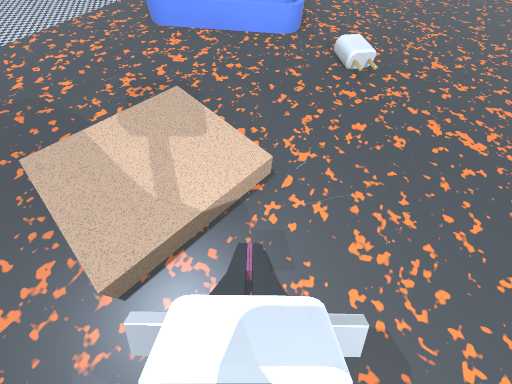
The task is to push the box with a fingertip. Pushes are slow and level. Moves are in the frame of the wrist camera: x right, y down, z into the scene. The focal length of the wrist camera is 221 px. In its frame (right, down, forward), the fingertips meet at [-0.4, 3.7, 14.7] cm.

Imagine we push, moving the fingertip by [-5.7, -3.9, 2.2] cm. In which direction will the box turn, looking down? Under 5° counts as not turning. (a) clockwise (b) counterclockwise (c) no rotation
c

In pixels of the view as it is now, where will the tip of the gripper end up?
[176, 189]

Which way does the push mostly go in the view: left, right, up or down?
left
